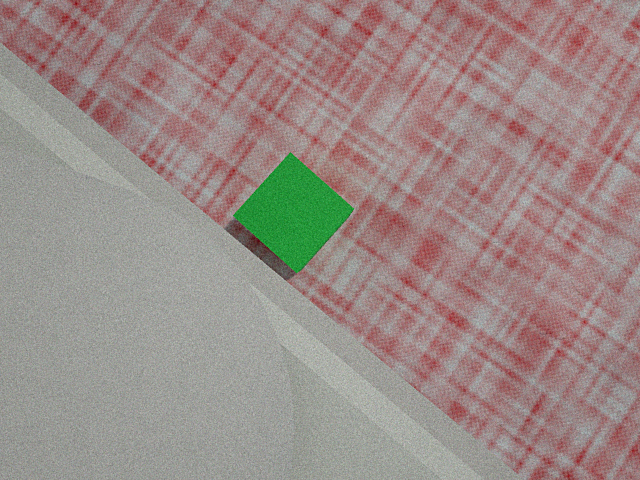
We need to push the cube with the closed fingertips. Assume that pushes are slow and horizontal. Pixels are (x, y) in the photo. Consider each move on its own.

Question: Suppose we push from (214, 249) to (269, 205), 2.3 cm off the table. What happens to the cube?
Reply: It slides, and turns clockwise by about 25° (seen from above).

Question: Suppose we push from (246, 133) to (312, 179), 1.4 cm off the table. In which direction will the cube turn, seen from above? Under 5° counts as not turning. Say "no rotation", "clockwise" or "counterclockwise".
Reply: clockwise

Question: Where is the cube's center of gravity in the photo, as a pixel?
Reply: (296, 216)
